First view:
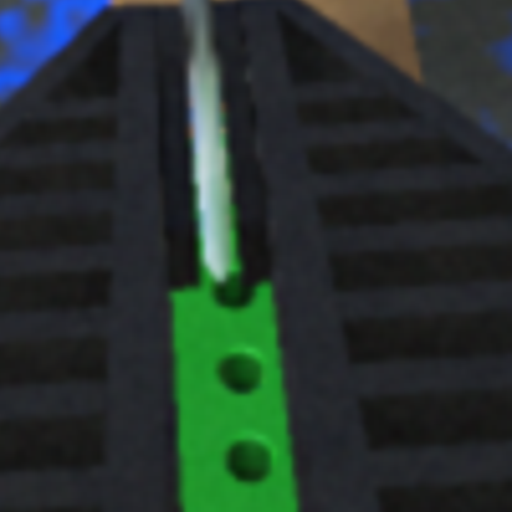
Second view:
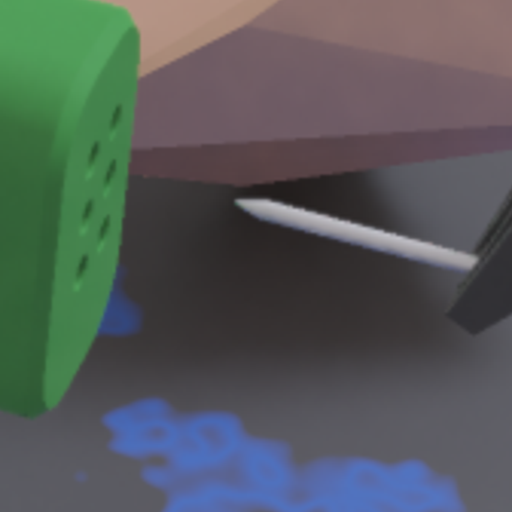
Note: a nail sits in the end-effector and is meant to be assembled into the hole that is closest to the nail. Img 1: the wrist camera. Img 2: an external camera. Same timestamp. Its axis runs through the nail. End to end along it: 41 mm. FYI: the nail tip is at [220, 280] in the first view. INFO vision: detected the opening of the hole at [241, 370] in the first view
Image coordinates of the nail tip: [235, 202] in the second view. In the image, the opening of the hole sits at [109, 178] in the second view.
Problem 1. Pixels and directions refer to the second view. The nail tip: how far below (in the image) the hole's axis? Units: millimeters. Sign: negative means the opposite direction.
-1.1
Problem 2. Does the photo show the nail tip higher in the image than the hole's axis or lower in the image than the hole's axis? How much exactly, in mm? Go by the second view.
higher, 1.1 mm
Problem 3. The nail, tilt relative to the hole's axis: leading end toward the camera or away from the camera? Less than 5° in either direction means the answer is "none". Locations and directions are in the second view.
none
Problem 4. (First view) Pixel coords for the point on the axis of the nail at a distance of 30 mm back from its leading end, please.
[201, 53]
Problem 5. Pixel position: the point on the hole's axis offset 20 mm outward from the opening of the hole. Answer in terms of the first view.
[231, 240]
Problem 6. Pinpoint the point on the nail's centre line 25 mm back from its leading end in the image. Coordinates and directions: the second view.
[443, 257]
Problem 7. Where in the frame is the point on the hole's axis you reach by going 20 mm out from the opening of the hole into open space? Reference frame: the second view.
[273, 222]
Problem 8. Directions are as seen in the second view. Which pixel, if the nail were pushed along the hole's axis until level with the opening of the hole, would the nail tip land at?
[112, 169]
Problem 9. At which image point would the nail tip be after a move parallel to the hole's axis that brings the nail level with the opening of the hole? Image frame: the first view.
[228, 375]
